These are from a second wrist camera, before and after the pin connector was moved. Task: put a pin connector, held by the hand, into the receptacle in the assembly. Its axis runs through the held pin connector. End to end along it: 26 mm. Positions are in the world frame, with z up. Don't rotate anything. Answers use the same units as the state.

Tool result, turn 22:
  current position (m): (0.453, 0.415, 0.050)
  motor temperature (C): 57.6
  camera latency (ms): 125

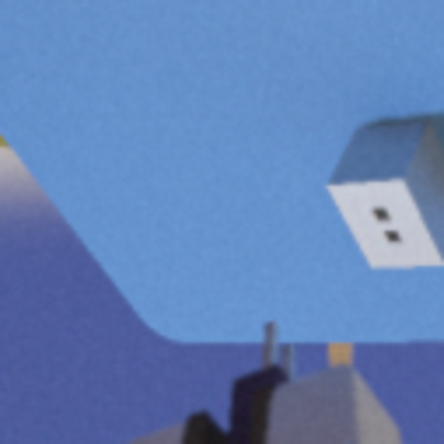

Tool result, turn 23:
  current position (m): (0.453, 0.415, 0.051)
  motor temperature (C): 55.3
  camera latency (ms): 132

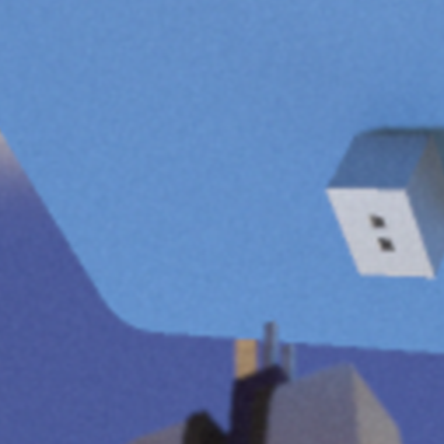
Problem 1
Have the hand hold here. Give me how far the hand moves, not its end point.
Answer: (0.000, 0.000, 0.000)
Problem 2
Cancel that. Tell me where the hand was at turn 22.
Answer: (0.453, 0.415, 0.050)
